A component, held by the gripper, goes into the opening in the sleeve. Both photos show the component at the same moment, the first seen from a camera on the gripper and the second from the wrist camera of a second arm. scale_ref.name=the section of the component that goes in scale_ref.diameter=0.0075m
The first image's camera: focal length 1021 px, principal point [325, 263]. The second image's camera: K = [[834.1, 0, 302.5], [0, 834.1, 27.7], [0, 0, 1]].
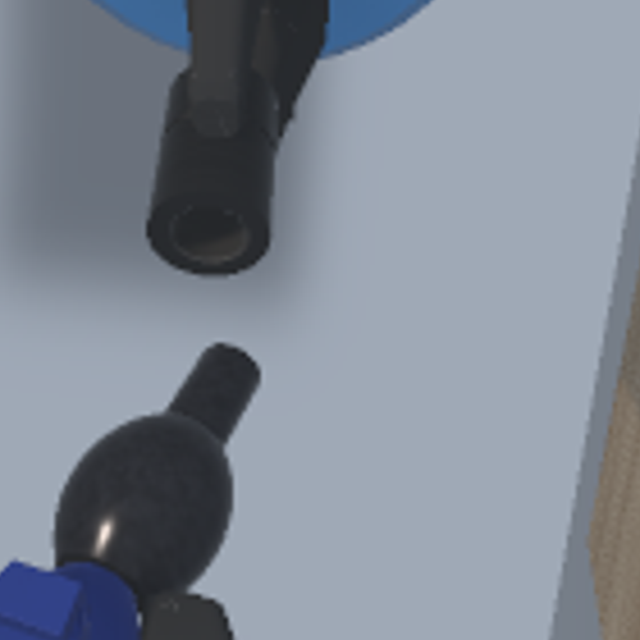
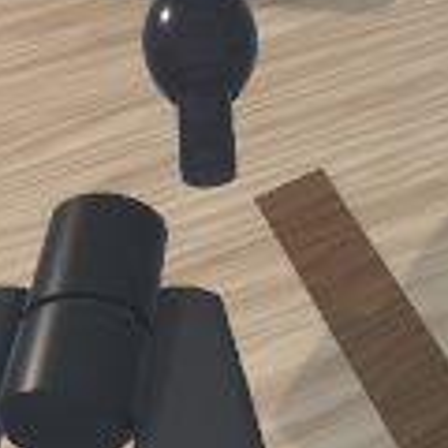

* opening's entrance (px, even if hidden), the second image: [109, 230]
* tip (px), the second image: [209, 178]
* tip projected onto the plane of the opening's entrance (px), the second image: [202, 243]
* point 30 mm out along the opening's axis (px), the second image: [146, 62]
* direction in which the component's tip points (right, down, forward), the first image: [0.34, -0.61, 0.71]
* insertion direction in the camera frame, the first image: [0.00, -0.74, 0.67]
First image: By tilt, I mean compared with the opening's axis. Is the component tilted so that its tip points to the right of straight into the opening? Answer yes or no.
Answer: yes
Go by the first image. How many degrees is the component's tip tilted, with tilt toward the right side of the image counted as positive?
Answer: 21°
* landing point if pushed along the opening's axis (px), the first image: [237, 298]
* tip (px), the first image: [232, 366]
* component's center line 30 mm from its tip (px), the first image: [98, 589]
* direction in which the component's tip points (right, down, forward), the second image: [0.12, 0.86, -0.50]
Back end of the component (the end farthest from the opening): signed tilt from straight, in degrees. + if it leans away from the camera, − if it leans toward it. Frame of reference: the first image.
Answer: -4°
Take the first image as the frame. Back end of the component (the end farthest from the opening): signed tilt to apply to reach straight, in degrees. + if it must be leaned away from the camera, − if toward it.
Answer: 4°
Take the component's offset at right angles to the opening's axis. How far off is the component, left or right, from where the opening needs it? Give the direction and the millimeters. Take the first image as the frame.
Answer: 4.0 mm right
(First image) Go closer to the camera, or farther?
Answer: Closer.
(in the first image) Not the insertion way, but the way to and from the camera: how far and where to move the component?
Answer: 10.4 mm closer to the camera
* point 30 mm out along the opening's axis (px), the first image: [183, 471]
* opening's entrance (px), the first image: [208, 235]
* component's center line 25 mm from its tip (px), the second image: [198, 15]
